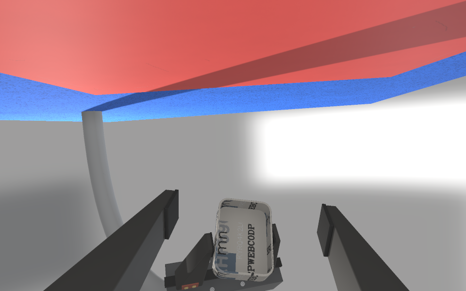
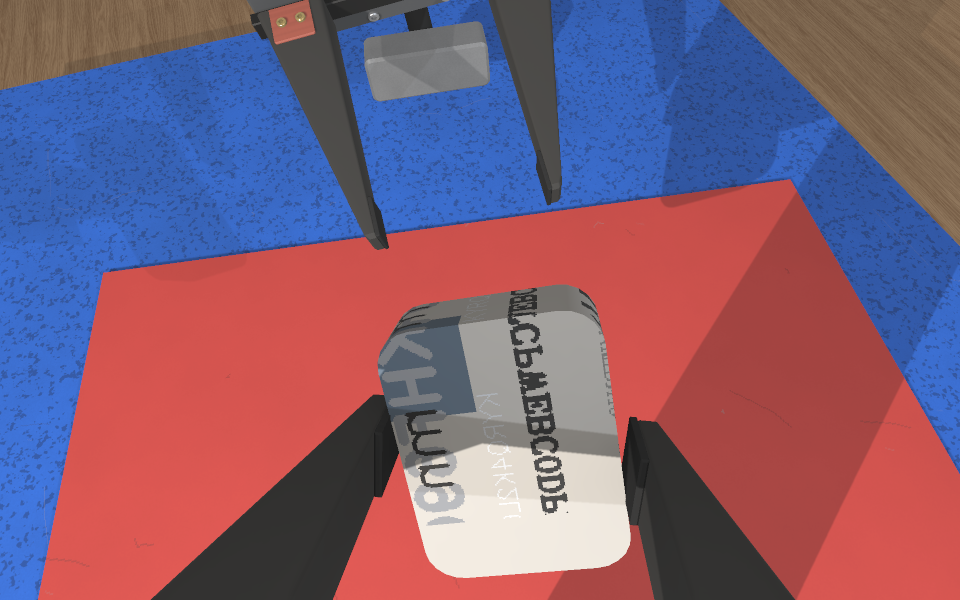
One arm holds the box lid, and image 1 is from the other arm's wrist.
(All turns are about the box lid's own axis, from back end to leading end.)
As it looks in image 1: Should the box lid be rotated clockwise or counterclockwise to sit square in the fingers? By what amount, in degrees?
counterclockwise, 14°
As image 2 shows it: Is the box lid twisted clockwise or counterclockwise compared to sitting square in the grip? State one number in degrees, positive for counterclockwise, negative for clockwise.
14
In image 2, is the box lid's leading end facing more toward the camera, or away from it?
away
